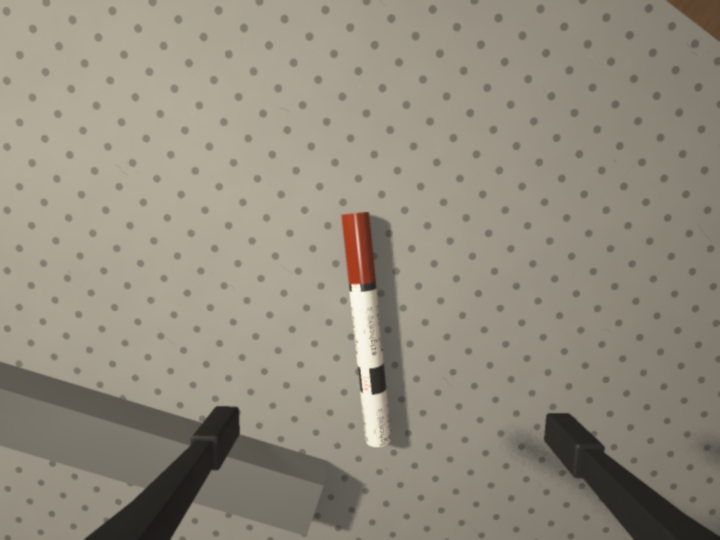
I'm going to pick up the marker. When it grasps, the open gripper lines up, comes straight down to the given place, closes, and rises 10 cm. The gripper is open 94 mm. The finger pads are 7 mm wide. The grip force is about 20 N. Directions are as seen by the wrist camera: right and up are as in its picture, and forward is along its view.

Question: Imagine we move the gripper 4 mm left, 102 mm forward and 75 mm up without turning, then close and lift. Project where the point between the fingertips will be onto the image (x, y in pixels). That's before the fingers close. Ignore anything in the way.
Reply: (370, 222)

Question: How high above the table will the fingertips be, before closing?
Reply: 5 mm

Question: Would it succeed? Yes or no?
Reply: Yes

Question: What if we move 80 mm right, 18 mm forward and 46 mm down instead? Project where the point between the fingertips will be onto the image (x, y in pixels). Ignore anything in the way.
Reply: (611, 532)

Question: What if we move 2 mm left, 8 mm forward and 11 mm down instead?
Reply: (383, 446)
